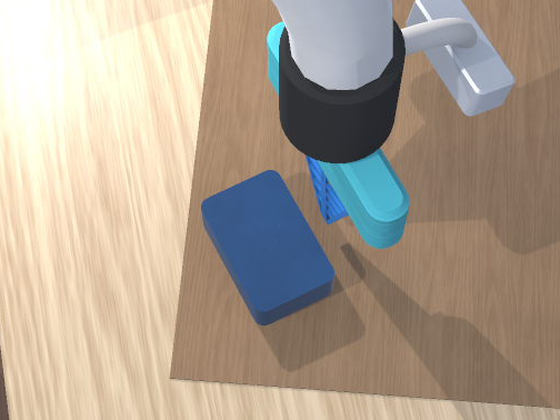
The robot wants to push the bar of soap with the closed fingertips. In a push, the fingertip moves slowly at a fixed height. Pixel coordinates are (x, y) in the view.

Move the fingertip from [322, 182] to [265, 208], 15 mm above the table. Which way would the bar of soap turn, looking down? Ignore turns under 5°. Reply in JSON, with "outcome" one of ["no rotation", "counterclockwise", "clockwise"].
{"outcome": "counterclockwise"}
